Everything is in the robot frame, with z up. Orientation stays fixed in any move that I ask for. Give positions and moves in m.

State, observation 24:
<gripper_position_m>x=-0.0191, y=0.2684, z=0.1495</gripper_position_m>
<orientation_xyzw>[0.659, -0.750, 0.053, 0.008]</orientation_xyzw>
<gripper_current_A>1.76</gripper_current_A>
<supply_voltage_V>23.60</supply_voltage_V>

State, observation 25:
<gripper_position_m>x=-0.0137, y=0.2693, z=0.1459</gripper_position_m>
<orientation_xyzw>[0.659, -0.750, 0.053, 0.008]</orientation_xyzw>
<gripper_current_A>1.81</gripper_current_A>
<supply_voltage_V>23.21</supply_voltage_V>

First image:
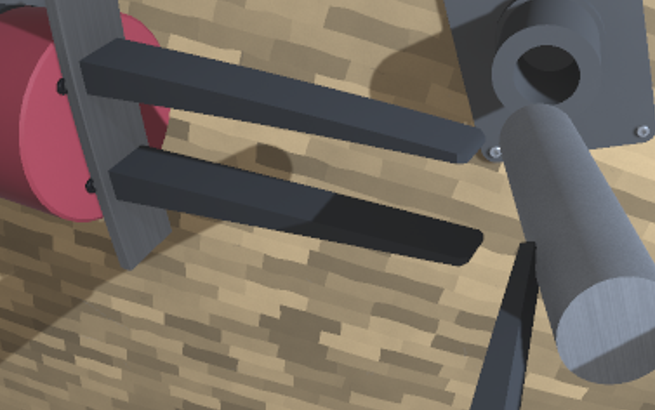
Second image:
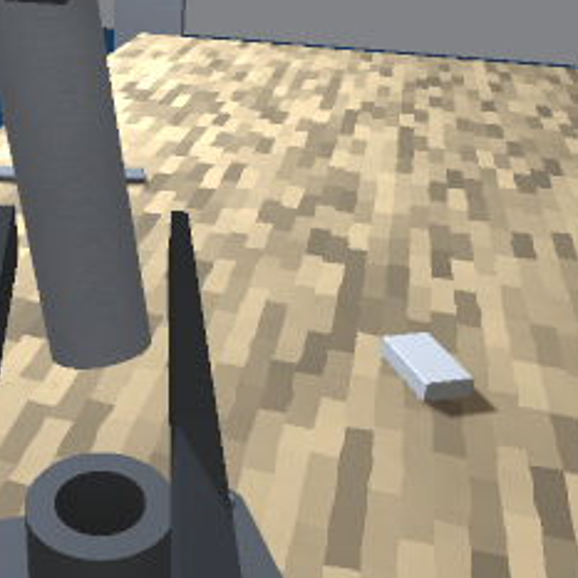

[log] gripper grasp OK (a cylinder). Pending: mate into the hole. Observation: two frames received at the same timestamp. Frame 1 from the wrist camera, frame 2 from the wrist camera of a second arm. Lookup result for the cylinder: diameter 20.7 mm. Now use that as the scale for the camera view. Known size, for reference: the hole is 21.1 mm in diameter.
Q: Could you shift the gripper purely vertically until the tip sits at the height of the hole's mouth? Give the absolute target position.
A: x=-0.0137, y=0.2693, z=0.1035

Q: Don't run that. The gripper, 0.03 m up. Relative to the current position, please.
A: x=0.0000, y=0.0000, z=0.0300
